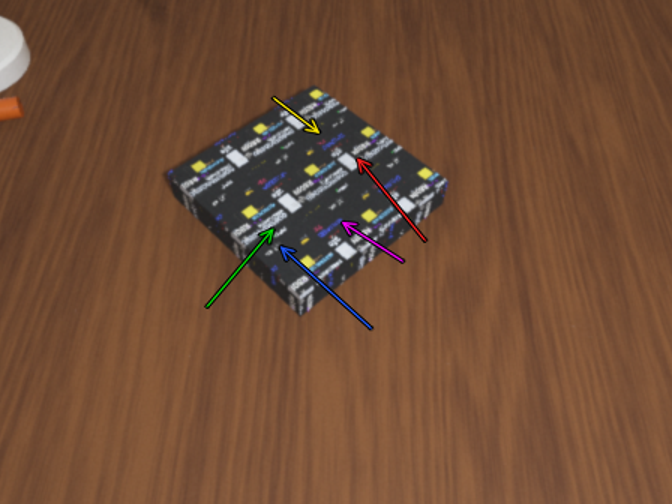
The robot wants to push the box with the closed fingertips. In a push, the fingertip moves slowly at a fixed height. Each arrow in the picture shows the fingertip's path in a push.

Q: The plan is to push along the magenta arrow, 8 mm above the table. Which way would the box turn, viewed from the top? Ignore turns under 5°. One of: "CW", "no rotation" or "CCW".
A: no rotation
